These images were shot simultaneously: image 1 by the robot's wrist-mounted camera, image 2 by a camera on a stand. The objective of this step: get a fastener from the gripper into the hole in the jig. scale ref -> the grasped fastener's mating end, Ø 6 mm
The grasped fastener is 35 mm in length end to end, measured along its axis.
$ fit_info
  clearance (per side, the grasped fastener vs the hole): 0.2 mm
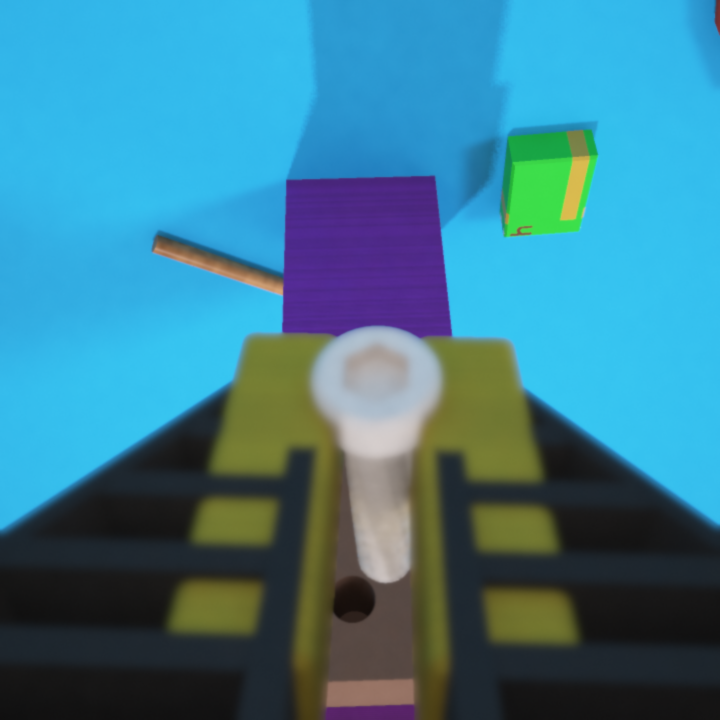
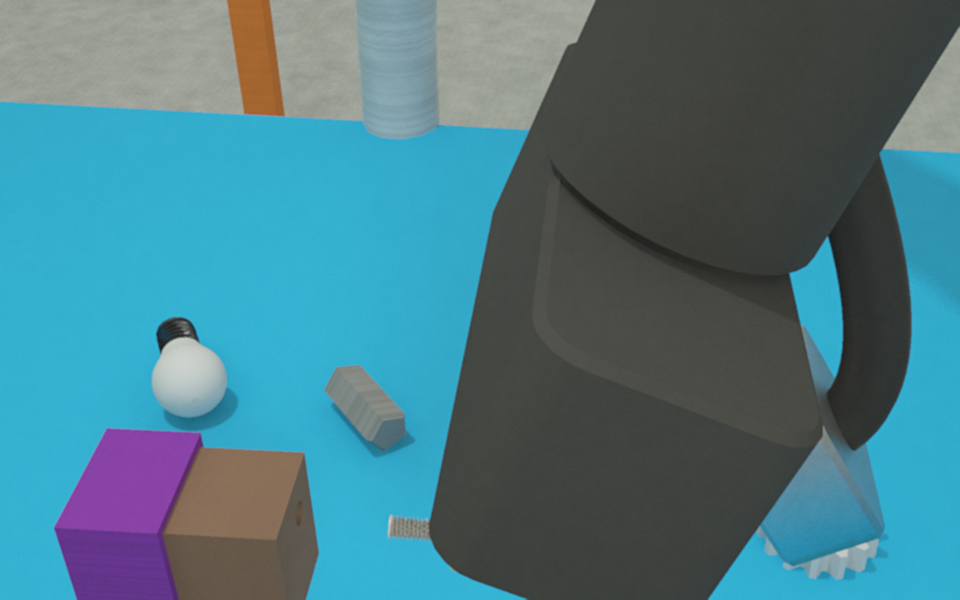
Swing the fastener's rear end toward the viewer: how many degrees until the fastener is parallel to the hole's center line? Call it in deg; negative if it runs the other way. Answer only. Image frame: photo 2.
5
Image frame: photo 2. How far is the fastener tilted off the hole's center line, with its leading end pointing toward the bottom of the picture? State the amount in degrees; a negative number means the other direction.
-2
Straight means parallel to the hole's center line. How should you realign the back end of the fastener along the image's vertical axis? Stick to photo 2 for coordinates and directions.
Tilt it up
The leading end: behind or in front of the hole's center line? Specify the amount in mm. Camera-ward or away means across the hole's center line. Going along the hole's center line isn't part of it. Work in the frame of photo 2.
in front, 4 mm
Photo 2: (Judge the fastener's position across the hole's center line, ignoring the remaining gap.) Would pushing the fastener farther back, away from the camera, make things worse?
No
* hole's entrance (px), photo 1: (352, 599)
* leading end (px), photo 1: (385, 556)
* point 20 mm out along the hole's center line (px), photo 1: (349, 556)
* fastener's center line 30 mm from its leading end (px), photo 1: (378, 410)
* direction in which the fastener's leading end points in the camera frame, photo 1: [0.05, 0.58, 0.81]
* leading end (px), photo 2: (389, 526)
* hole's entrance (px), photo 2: (299, 513)
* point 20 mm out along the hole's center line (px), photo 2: (377, 517)
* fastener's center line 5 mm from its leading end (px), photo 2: (409, 528)
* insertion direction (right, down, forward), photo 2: [-1.00, -0.04, 0.09]
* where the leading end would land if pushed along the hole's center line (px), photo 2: (295, 521)
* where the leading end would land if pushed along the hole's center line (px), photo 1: (382, 607)
